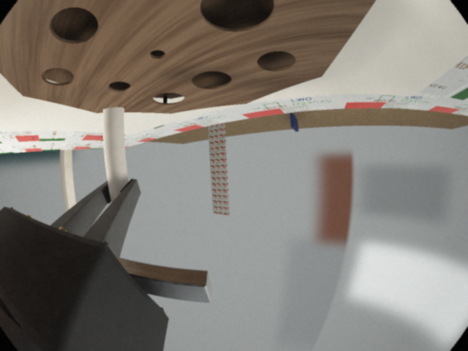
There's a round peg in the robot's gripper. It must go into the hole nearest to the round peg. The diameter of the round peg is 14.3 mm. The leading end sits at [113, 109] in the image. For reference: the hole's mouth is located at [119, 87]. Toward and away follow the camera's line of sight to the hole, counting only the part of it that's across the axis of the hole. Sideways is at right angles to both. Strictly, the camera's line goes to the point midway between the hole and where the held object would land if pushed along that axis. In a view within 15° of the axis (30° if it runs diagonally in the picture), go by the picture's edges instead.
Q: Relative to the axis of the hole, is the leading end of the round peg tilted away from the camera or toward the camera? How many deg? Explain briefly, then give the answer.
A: If it were straight, the round peg would be seen about 71° from end-on
It's seen about 80° from end-on
Its rear end leans 80 - 71 = 9° away from the camera, so its leading end points toward the camera
Answer: toward, 9 degrees
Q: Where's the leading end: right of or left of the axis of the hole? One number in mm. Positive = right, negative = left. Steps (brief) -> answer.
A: Leading end at [113, 109], hole at [119, 87]
Gap along the axis ≈ 22.0 mm
Pushed straight in, it lands at [117, 78]
Its miss has a component of 3.4 px left
Scale that way ≈ 1.34 px/mm
Offset = 3.4 / 1.34 = 2.5 mm
Answer: -2.5
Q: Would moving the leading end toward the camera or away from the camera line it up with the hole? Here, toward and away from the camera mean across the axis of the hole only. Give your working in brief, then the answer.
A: Leading end at [113, 109], hole at [119, 87]
Gap along the axis ≈ 22.0 mm
Pushed straight in, it lands at [117, 78]
Its miss has a component of 8.4 px toward the camera
Scale that way ≈ 0.64 px/mm
Offset = 8.4 / 0.64 = 13.1 mm
Answer: away
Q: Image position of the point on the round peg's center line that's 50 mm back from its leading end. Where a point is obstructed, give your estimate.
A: [119, 187]
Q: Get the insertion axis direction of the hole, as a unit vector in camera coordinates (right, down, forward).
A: [-0.05, -1.00, -0.07]
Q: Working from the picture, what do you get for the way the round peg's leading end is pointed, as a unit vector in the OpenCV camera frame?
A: [0.00, -0.97, -0.23]
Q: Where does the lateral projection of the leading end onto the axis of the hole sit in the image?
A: [116, 115]
